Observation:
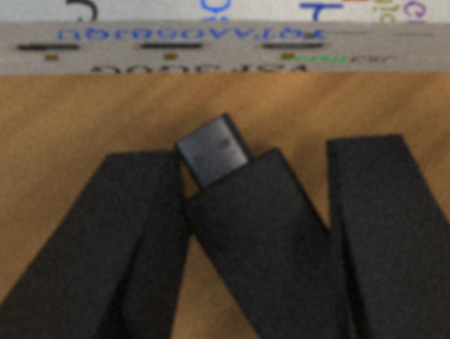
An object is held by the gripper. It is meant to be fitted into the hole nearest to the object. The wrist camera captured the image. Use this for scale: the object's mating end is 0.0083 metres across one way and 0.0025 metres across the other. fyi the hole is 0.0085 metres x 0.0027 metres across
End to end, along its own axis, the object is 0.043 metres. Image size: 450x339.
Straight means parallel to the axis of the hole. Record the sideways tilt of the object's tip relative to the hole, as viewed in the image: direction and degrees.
Left, 29°

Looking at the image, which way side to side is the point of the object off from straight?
Left

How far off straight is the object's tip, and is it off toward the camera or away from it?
11°, toward the camera

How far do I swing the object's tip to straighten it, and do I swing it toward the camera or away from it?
11°, away from the camera

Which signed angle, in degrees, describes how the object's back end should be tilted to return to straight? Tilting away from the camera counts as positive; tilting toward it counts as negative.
-11°

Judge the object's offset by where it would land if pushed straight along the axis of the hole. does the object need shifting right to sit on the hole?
no

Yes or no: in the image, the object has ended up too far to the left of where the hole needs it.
No
